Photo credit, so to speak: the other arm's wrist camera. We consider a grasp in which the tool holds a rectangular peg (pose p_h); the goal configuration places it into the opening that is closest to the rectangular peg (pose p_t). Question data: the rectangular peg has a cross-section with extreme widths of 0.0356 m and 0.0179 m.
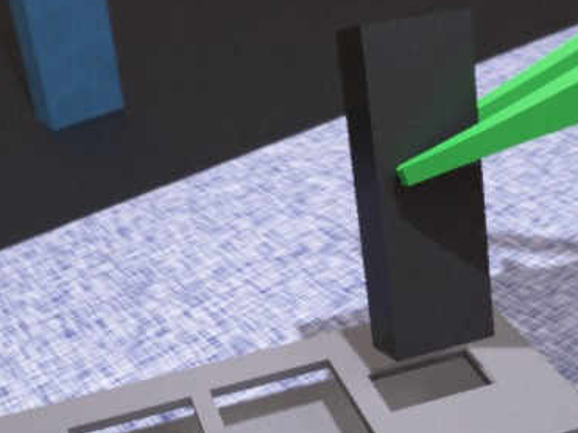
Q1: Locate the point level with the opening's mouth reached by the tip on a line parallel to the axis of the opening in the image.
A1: [430, 369]
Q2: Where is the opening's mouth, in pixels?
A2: [429, 377]
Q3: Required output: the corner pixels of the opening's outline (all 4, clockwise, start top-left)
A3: [367, 373], [464, 347], [493, 381], [391, 409]
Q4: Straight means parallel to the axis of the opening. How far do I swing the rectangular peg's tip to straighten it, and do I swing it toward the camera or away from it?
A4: 18°, away from the camera
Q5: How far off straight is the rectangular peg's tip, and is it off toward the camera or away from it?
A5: 18°, toward the camera
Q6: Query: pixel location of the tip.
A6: [432, 341]
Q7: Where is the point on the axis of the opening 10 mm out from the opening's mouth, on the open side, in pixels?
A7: [431, 354]
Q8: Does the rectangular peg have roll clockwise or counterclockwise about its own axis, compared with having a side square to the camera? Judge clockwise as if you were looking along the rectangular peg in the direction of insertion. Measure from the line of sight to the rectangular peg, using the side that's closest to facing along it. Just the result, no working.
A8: Counterclockwise
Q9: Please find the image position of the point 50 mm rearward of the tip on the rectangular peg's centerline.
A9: [418, 193]
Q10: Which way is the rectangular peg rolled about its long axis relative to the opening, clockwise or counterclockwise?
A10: Counterclockwise
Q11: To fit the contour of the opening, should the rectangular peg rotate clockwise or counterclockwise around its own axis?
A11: Clockwise
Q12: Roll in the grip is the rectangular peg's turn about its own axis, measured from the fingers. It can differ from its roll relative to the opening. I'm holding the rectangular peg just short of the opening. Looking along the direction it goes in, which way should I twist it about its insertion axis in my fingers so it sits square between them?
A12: Clockwise
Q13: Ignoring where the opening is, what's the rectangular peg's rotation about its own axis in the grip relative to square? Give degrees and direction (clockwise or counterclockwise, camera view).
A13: 21° counterclockwise
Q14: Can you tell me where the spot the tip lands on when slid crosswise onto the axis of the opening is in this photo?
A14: [431, 348]
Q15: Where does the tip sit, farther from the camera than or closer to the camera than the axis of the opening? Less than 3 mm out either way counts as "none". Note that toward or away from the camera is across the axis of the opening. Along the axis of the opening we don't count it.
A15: Farther
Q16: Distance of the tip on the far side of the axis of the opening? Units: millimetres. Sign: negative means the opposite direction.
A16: 3.9
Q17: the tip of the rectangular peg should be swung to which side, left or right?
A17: left
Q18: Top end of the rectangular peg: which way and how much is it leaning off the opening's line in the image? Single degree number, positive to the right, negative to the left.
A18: -9°
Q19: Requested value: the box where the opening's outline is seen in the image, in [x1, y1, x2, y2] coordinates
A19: [367, 347, 493, 409]
